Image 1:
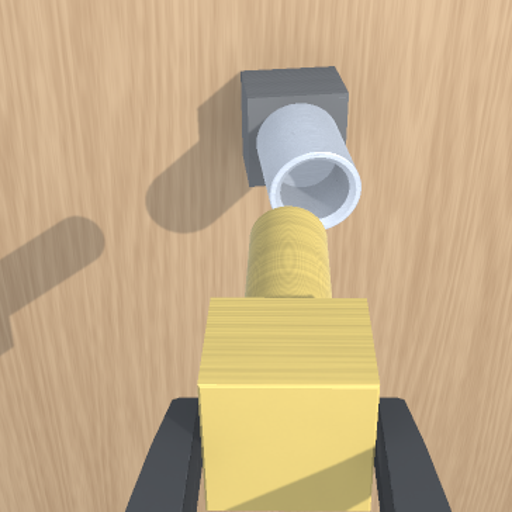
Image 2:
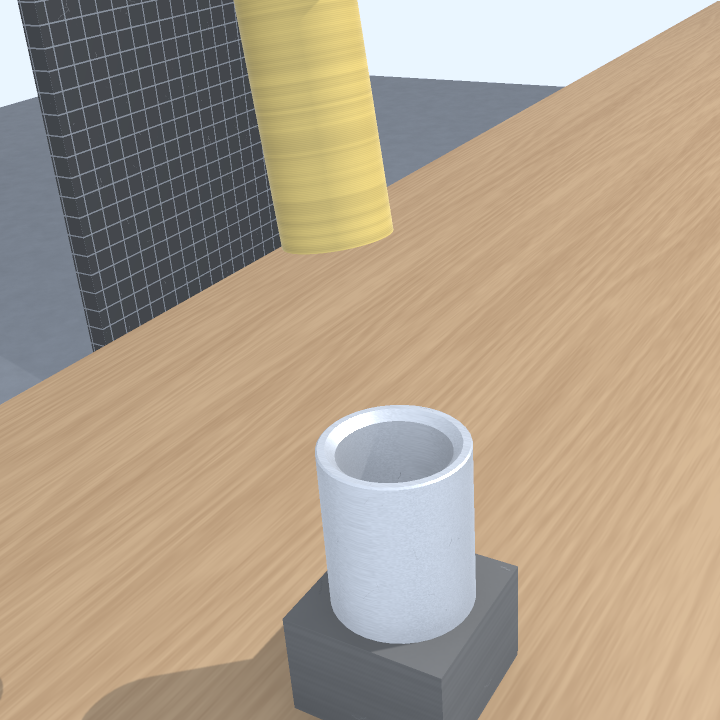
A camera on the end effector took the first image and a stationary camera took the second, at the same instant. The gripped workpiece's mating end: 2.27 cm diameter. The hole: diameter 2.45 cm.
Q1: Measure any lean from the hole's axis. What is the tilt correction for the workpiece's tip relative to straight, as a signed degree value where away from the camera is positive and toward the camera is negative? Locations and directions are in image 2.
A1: +8°
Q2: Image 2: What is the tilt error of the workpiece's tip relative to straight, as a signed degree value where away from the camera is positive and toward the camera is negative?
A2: -8°
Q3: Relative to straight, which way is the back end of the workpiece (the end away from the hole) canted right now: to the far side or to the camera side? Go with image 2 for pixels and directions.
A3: Far side
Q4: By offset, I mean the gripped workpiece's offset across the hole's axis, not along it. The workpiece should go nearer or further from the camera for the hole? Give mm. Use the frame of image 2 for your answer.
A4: Nearer, 16.4 mm.
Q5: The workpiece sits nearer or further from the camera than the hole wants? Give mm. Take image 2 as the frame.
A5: Further, 16.4 mm.
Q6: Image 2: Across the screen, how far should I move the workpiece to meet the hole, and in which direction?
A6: 8.2 mm to the right
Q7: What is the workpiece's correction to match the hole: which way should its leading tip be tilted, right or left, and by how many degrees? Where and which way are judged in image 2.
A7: Left, 5 degrees
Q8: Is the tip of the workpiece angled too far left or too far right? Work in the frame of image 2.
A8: Too far right
